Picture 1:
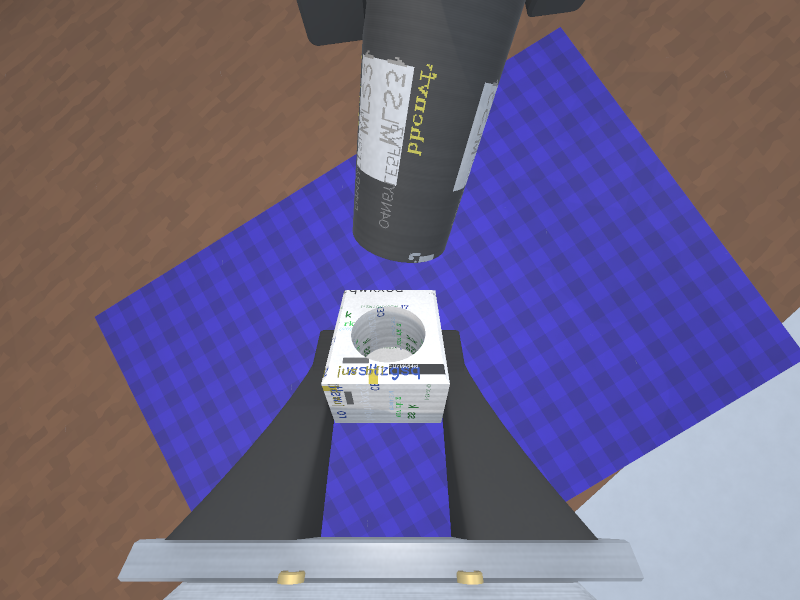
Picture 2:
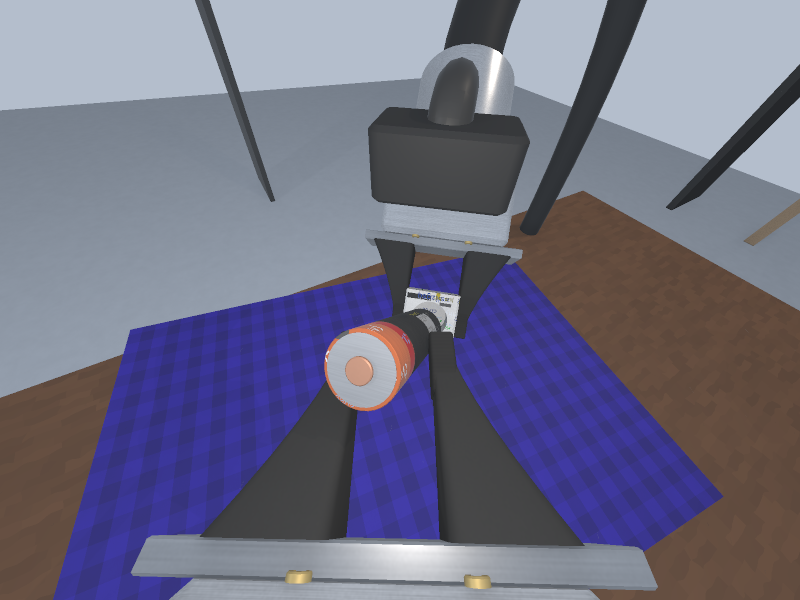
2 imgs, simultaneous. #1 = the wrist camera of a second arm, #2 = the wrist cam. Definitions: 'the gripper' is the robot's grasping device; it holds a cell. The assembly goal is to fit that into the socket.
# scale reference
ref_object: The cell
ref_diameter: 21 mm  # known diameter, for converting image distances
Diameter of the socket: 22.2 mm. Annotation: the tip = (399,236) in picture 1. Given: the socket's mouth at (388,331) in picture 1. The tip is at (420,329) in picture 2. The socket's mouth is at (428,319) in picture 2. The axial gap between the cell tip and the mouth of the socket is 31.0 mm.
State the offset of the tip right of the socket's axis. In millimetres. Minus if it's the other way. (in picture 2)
-3.5
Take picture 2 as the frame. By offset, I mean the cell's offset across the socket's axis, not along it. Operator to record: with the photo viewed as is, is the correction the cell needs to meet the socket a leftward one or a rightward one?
Rightward
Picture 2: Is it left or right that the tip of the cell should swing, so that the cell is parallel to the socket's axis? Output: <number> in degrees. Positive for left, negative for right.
9
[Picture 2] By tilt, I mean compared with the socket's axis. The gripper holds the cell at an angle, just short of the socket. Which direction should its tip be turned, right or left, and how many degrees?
Left, 9 degrees
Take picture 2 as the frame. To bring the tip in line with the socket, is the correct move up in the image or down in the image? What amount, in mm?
Up, 0.1 mm
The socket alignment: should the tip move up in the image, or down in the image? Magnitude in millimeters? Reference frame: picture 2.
Up, 0.1 mm
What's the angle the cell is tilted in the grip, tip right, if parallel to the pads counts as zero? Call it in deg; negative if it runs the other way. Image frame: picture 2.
15
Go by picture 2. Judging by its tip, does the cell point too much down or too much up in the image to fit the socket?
down
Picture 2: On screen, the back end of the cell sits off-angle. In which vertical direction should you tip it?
Down
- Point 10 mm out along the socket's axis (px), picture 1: (387,307)
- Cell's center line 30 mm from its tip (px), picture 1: (432,59)
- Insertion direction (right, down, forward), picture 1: [0.00, 0.75, 0.66]
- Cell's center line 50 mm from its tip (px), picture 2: (387,352)
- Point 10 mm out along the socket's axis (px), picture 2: (428,322)
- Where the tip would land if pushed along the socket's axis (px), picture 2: (423,319)
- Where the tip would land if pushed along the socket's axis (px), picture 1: (399,330)
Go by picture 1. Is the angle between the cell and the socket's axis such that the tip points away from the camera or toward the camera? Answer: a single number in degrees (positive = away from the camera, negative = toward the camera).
1
